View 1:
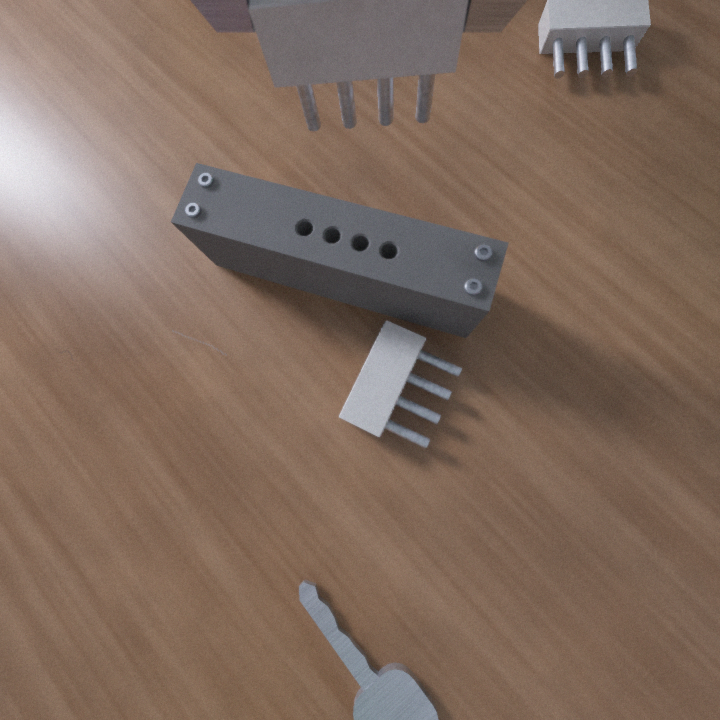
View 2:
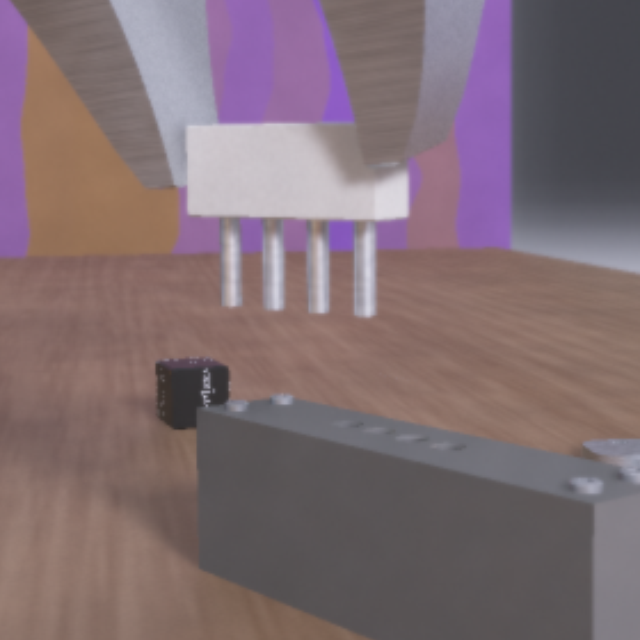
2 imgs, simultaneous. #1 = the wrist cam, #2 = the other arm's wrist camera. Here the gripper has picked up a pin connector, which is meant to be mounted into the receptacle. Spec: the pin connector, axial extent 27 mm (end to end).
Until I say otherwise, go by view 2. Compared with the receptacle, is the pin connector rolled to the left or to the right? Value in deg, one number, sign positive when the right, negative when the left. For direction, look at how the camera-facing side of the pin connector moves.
19

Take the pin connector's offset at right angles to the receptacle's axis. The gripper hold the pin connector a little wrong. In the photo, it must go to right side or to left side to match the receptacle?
Right side

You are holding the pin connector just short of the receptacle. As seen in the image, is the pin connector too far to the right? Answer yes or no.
No

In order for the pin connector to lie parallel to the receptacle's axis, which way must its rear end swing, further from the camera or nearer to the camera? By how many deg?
Further, 1 deg

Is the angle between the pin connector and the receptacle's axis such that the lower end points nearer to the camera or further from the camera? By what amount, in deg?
Further, 1 deg

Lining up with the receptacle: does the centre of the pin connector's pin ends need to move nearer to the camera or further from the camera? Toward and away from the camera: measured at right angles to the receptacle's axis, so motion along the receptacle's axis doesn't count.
Further

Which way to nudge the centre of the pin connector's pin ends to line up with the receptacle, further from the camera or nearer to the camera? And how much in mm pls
Further, 10.2 mm
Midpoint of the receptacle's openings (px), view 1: (346, 239)
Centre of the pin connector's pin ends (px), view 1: (367, 121)
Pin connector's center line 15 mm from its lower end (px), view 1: (362, 54)
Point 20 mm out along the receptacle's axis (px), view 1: (336, 193)
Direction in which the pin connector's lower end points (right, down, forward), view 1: [0.09, 0.19, 0.98]
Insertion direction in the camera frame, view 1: [0.08, 0.18, 0.98]
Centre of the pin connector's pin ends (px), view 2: (296, 310)
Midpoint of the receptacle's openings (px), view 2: (395, 434)
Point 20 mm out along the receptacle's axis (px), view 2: (394, 307)
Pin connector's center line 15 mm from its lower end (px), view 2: (294, 208)
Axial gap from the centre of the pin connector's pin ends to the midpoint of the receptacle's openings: 20.7 mm
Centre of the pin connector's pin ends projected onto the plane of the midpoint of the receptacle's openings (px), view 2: (297, 448)
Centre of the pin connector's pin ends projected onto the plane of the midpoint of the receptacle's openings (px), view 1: (371, 181)
